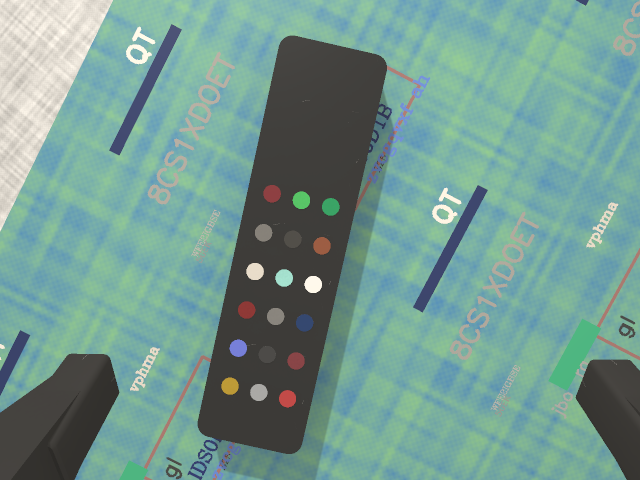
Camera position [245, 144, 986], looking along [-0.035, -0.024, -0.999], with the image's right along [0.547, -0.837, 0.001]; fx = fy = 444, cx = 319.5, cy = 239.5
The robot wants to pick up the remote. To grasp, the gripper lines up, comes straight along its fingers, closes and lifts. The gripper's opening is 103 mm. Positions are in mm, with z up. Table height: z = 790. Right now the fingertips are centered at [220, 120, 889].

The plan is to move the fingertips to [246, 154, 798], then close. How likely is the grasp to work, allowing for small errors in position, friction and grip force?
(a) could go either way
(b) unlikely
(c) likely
c

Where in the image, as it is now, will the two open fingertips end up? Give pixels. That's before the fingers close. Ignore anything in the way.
[178, 204] and [422, 206]

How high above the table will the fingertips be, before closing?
8 mm

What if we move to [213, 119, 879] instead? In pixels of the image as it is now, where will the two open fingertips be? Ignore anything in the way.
[123, 382] and [544, 386]

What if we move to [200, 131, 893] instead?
[12, 430] and [497, 435]

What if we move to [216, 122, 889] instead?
[96, 383] and [560, 388]

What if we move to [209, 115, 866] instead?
[148, 388] and [524, 392]

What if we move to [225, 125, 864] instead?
[151, 315] and [523, 319]
